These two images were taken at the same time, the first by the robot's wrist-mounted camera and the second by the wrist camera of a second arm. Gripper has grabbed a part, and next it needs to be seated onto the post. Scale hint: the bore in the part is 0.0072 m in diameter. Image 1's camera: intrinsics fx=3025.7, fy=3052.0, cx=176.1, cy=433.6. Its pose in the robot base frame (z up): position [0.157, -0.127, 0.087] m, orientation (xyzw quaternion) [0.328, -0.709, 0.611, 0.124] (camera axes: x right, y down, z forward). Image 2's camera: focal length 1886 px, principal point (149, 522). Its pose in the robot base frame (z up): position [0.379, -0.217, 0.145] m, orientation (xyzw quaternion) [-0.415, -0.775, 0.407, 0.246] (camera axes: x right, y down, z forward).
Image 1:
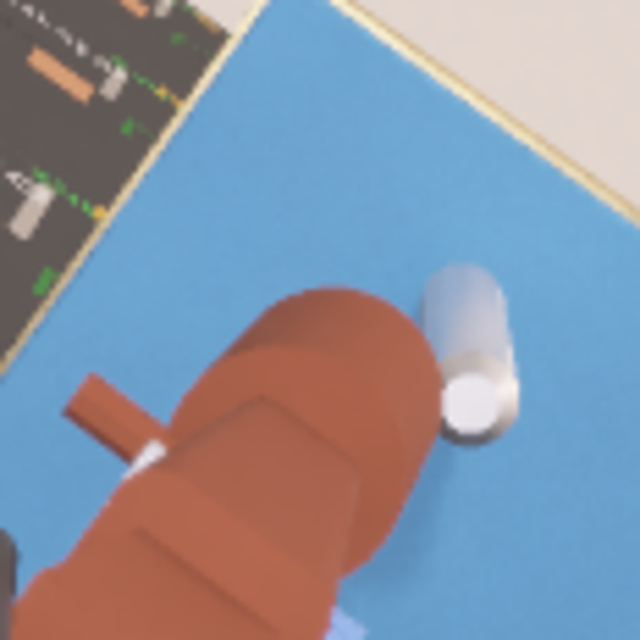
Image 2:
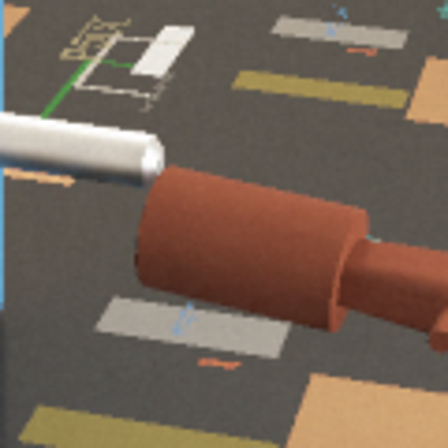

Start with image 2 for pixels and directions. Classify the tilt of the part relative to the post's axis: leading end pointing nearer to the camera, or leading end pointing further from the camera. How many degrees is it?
further, 4°

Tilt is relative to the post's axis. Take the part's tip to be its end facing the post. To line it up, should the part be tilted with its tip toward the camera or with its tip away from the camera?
Tilt it 4° with its tip toward the camera.

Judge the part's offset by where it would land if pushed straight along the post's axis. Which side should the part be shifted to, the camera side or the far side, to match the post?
The far side, 5.5 mm.

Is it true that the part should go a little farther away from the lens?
Yes

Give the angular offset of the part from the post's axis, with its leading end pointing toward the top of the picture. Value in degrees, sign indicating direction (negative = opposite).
+4

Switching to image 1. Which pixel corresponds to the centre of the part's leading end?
(334, 395)

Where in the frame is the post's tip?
(470, 403)

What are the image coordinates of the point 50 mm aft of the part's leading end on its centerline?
(214, 570)

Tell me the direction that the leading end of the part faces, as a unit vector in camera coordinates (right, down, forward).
[0.18, -0.19, 0.97]

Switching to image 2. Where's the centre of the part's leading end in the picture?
(156, 226)

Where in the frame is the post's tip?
(160, 163)

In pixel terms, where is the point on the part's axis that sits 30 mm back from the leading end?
(393, 282)

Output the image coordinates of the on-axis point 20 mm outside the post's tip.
(318, 186)

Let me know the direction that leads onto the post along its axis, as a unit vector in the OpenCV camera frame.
[-0.96, -0.18, 0.19]

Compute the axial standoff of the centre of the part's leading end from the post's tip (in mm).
1.8 mm

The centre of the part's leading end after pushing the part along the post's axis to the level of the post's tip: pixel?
(142, 223)

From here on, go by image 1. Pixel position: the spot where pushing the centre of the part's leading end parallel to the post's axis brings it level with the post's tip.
(335, 389)
